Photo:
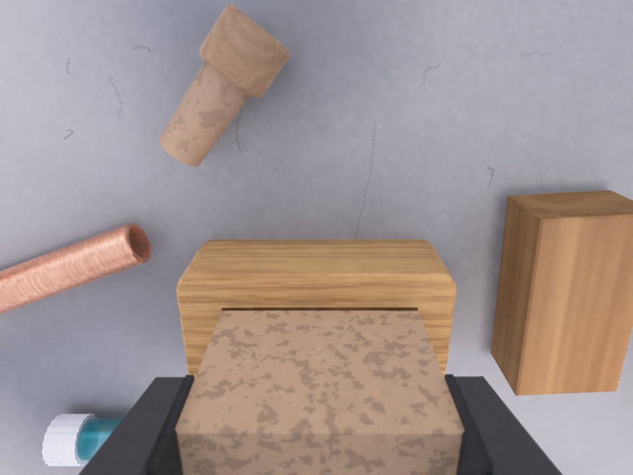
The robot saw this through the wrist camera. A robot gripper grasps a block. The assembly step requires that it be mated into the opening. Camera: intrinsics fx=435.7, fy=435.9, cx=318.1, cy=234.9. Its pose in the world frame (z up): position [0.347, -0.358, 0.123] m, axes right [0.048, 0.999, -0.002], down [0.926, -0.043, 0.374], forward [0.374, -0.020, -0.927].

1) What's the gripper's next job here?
It's lined up and straight, so push it straight in.
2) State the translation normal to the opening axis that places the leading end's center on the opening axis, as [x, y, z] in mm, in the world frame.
[0.4, -0.1, 0.0]
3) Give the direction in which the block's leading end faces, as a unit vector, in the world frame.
[0.00, 0.00, -1.00]
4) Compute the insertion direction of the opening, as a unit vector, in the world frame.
[0.00, 0.00, -1.00]
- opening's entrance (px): (319, 334)
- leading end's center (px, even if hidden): (320, 336)
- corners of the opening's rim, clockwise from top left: (221, 307), (418, 307), (413, 360), (226, 360)
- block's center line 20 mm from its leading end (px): (319, 388)
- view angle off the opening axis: 35°
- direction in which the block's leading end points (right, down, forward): [0.01, -0.37, 0.93]
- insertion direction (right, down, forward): [0.00, -0.37, 0.93]
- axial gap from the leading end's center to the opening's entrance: 1.2 mm
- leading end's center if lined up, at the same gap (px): (319, 337)
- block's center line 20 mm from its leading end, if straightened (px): (320, 388)
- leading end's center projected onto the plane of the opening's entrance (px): (320, 333)
